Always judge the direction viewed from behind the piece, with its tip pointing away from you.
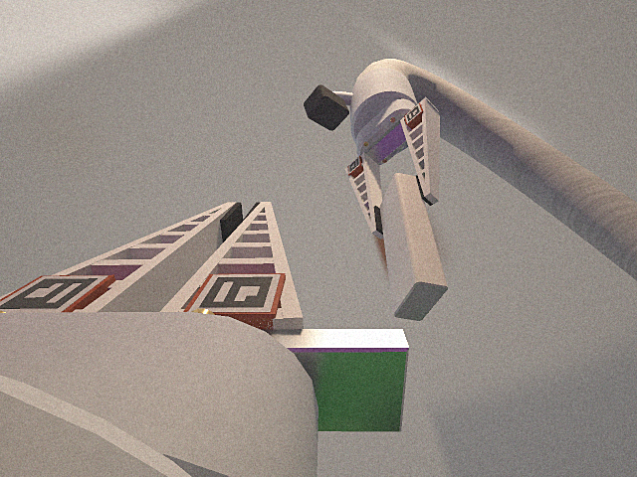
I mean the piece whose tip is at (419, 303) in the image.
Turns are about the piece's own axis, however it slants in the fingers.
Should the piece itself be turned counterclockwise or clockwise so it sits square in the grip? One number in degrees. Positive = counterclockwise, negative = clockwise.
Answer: 29
